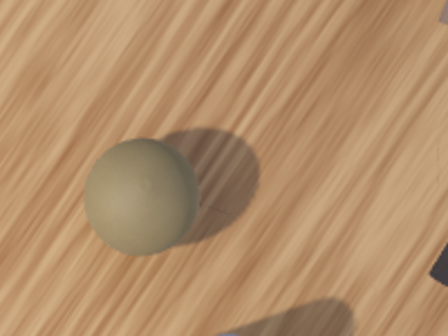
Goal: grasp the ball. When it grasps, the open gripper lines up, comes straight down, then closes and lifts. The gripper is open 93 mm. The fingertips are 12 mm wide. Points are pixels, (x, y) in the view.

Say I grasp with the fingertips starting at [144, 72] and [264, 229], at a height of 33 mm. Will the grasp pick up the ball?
No.
